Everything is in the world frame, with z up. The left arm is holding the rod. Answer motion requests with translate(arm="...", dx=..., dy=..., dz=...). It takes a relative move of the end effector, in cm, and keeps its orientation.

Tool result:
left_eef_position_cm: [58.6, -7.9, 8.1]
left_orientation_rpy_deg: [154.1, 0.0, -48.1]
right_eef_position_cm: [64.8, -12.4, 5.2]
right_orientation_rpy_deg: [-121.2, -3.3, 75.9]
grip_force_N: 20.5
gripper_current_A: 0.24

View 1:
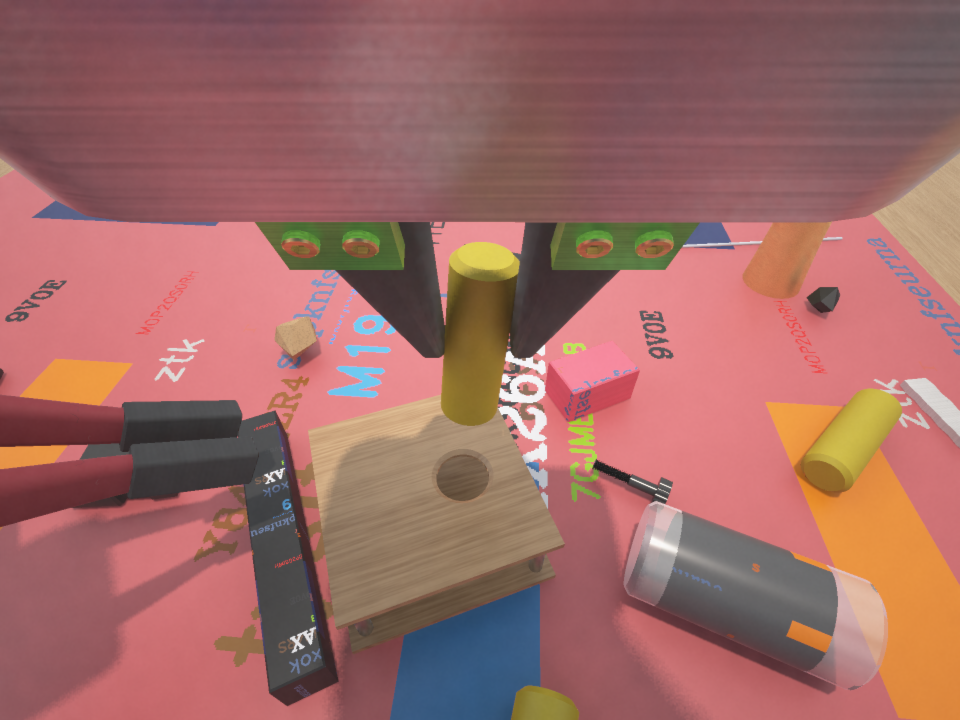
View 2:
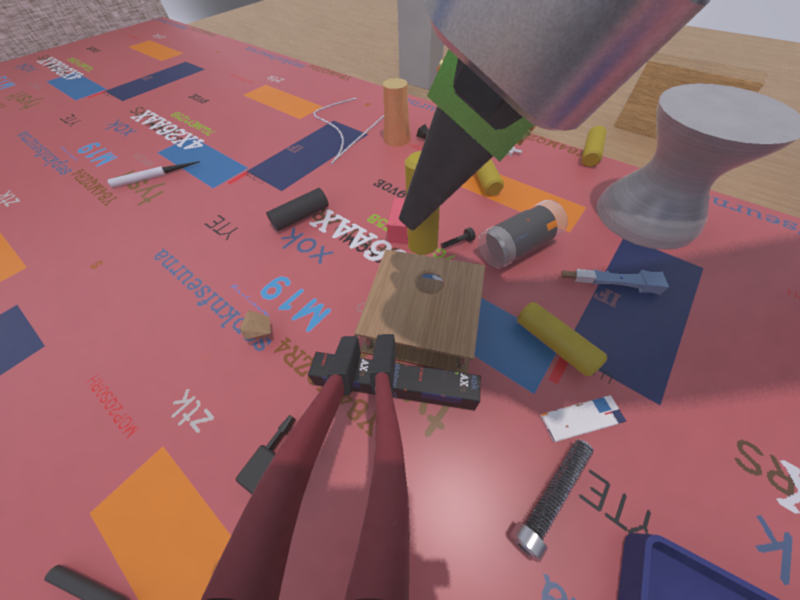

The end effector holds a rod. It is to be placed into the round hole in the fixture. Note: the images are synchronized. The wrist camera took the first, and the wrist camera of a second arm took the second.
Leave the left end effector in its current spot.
translate(arm="left", dx=0.0, dy=0.0, dz=0.0)

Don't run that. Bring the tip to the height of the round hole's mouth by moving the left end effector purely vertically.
translate(arm="left", dx=0.0, dy=0.0, dz=-2.7)
